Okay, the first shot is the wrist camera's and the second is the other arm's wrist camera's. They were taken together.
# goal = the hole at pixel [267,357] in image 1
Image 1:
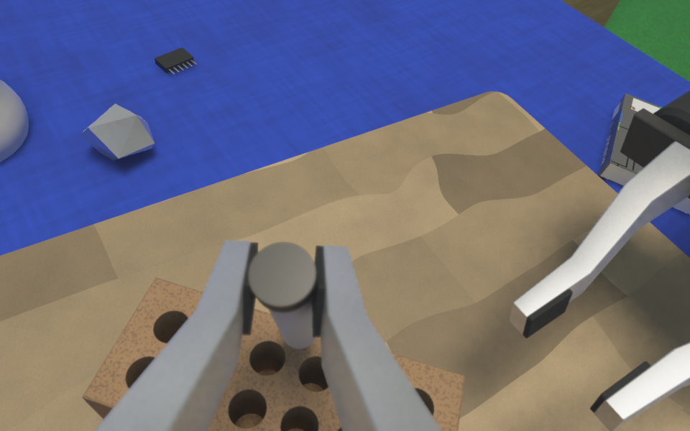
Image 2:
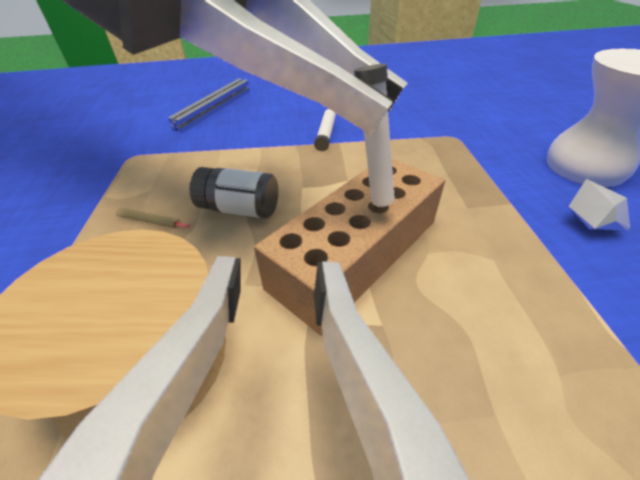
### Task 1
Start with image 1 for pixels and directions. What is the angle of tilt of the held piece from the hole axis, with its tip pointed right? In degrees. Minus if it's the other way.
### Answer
5.7
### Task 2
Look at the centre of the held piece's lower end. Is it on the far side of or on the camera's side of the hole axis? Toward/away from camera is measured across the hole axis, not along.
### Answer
Far side
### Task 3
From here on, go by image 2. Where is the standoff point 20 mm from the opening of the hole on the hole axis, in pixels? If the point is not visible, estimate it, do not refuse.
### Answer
(381, 179)
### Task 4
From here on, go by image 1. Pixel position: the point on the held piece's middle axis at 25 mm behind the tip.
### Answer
(295, 315)
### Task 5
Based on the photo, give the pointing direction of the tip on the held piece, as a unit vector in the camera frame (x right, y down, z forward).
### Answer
[-0.03, 0.41, 0.91]
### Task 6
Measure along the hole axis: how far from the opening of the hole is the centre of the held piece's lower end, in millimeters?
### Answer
13.2 mm
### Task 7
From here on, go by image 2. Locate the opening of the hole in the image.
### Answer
(378, 206)
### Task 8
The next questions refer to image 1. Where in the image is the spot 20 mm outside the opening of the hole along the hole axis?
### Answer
(267, 335)
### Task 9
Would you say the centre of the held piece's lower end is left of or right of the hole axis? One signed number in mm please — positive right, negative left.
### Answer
11.0
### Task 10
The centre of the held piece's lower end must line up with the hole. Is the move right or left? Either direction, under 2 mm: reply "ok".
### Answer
Left
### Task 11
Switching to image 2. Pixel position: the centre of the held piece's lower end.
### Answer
(383, 201)
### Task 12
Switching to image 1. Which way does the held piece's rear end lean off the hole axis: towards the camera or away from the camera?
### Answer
Towards
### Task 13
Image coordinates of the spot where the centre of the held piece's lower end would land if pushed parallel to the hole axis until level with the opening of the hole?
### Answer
(298, 345)
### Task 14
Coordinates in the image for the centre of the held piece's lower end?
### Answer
(299, 331)
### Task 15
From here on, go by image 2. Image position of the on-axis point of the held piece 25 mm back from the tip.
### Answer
(379, 159)
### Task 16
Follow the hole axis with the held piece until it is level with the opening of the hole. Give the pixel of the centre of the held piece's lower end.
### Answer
(380, 219)
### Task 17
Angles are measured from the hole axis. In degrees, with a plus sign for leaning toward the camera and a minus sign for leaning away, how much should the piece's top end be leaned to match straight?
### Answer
+9.0°
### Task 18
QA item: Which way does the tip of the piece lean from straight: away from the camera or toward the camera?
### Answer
The tip leans 9.0° toward the camera.
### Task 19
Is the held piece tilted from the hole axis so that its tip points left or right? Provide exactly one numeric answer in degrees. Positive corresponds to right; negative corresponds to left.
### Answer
11.4
